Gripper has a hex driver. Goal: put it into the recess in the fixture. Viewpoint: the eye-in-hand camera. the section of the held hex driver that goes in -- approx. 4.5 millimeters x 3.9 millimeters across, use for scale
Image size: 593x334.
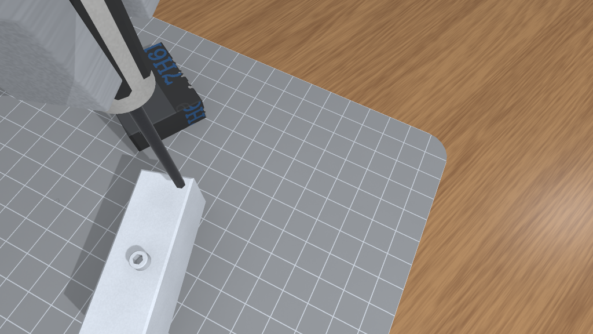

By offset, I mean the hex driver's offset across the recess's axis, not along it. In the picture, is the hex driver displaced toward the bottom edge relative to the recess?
No

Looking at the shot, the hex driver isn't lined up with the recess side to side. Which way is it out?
Right
